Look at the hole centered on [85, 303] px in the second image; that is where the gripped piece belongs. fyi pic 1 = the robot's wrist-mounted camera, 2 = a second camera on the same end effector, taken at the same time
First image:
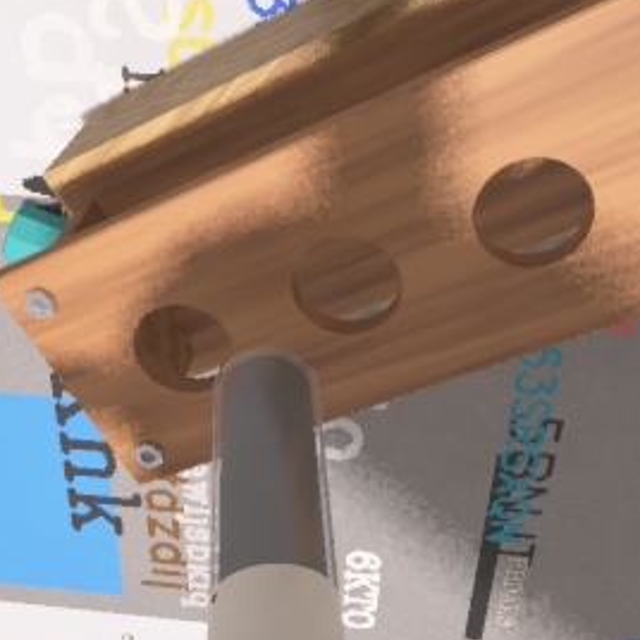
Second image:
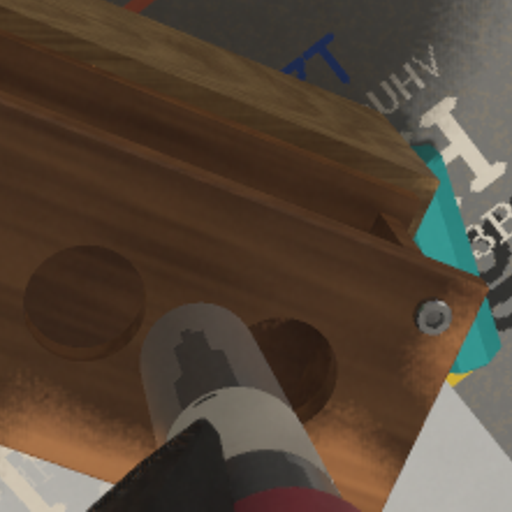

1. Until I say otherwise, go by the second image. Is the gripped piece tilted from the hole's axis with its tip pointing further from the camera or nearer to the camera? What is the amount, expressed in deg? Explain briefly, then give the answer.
Tip at [198, 359]
30 mm back along its center line: [230, 446]
If it were straight, that would be at [239, 506]
The difference has a component of 57.6 px nearer to the camera
At about 10.05 px/mm, that's 57.6 / 10.05 = 5.7 mm
Its rear end leans asin(5.7 / 30) = 11° that way, so its tip points further from the camera
Answer: further, 11°
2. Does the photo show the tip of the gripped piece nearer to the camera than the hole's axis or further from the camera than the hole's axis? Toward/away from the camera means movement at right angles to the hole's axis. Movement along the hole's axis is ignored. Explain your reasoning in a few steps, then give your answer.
The second image: tip at [198, 359], hole at [85, 303]
The first image: tip at [265, 382], hole at [346, 286]
Let g be the gap along the axis, d the offset away from the second image's camera, and s the offset to the right in the second image
s ≈ 11.2 mm
In the second image it looks 7.7 mm out along the axis: 0.4 g + 0.91 d - 0.07 s = 7.7
In the first image it looks 13.3 mm out along the axis: 0.49 g - 0.33 d + 0.81 s = 13.3
Solving: g = 11.5 mm, d = 4.3 mm
Answer: further
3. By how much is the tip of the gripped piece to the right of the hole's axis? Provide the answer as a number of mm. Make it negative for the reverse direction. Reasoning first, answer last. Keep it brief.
Tip at [198, 359], hole at [85, 303]
Gap along the axis ≈ 11.6 mm
Pushed straight in, it lands at [185, 315]
Its miss has a component of 95.9 px to the right
Scale that way ≈ 8.55 px/mm
Offset = 95.9 / 8.55 = 11.2 mm
Answer: 11.2
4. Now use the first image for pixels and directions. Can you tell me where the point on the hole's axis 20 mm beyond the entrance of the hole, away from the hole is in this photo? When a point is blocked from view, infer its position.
[333, 372]
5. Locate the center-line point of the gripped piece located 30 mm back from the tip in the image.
[273, 571]
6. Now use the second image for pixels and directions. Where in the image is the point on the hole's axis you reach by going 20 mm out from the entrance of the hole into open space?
[95, 382]
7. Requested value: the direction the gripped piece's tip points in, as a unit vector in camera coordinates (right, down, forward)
[-0.08, 0.01, 1.00]
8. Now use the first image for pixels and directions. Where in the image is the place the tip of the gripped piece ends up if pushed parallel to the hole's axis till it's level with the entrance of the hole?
[278, 334]
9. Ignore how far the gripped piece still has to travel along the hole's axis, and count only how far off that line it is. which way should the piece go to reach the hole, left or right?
right
